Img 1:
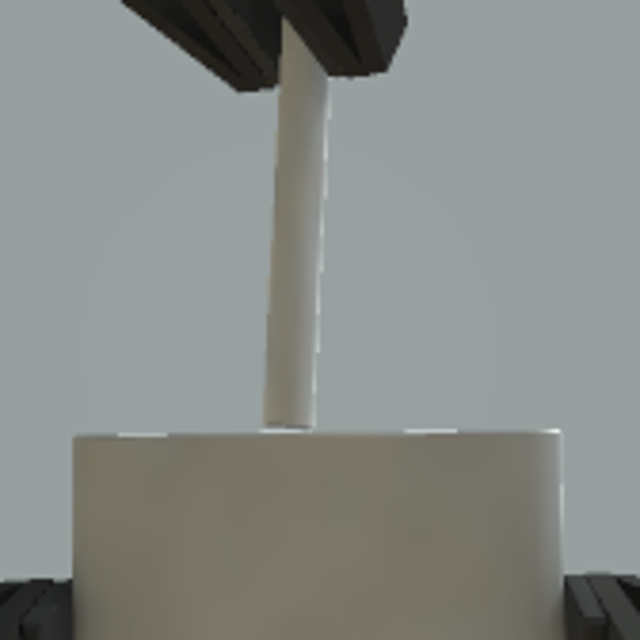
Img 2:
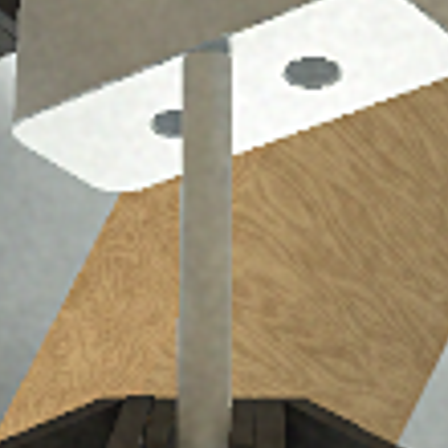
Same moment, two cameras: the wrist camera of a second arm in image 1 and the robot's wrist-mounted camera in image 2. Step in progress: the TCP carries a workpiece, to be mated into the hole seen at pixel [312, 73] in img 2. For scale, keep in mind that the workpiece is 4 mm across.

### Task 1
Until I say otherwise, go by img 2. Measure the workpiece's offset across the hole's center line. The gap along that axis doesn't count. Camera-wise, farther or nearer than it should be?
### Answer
Nearer
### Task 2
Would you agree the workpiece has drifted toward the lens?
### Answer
Yes
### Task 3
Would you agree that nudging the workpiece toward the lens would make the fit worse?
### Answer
Yes
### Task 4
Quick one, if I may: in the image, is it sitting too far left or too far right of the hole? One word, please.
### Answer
left
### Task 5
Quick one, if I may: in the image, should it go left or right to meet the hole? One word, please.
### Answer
right
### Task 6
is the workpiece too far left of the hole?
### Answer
yes
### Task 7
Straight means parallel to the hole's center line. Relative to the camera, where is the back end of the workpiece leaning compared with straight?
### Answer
Away from the camera
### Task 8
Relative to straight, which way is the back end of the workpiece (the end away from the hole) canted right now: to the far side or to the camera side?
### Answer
Far side
